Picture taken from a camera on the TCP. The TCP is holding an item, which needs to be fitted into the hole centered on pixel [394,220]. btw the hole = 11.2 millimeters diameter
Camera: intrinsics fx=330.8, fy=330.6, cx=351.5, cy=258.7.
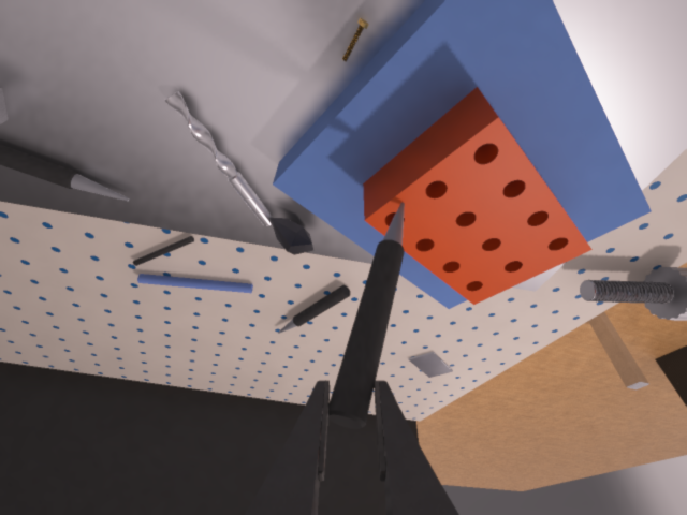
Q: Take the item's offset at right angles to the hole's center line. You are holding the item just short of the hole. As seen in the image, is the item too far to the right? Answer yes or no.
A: Yes
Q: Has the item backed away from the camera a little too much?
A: No
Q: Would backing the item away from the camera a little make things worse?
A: No
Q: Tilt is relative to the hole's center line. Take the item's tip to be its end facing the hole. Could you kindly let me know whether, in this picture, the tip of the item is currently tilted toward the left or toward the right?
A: The tip is tilted toward the right.
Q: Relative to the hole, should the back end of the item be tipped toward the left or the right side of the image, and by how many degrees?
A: Toward the right side, 15 degrees
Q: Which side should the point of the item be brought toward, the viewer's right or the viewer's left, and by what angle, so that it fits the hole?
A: The viewer's left, 15°
